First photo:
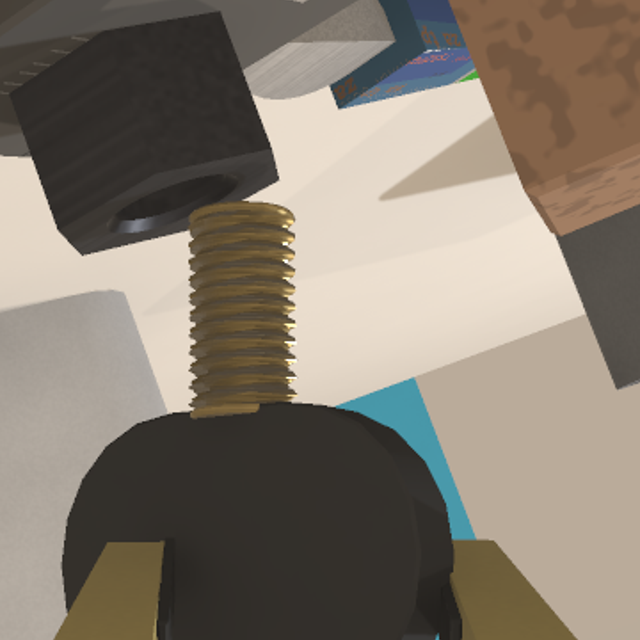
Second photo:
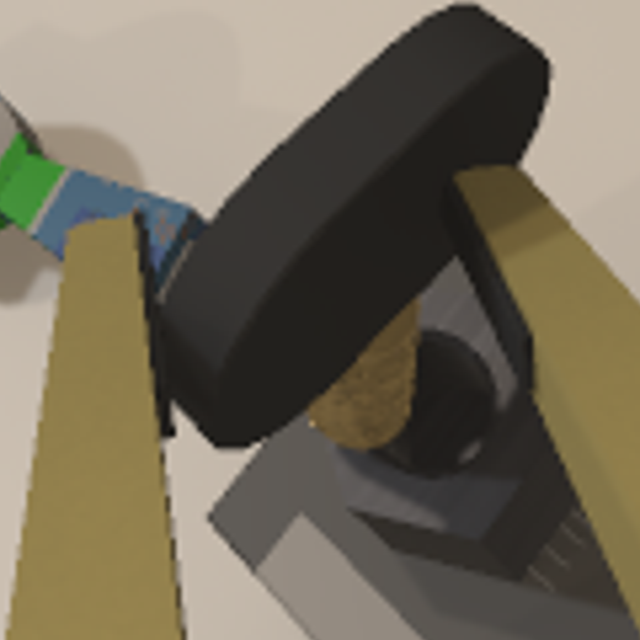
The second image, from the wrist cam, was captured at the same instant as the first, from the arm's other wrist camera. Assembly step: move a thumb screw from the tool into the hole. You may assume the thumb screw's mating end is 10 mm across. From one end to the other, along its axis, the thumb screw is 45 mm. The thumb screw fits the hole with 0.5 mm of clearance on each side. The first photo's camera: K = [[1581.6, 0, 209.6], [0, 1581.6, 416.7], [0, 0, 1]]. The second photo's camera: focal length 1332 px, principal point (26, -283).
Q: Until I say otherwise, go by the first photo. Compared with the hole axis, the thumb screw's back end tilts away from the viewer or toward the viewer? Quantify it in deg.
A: 2° toward

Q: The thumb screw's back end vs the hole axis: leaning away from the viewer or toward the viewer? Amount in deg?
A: 2° toward

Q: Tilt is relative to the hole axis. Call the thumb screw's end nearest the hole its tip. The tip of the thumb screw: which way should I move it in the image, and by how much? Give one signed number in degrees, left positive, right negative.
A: 19°

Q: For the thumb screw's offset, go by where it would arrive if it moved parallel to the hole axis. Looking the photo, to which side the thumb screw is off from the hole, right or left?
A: Right

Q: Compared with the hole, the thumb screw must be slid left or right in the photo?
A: Left

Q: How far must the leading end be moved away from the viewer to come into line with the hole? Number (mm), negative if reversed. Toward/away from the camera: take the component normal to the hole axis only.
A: -1.5

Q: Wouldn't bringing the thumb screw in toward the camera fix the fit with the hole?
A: Yes
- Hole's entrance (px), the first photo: (172, 204)
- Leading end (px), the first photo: (241, 214)
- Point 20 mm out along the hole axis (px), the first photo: (248, 410)
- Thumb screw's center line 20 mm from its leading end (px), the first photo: (243, 431)
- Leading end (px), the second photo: (354, 394)
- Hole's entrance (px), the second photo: (426, 401)
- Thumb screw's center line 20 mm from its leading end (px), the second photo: (359, 292)
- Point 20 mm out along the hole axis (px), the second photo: (356, 314)
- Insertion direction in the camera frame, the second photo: [0.47, 0.66, 0.59]
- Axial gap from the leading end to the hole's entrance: 2.7 mm
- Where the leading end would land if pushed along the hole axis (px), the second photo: (364, 404)
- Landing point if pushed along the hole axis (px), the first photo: (231, 186)

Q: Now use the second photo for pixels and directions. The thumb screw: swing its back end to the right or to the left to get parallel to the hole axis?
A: Left

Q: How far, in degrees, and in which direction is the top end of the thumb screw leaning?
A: 20° to the right
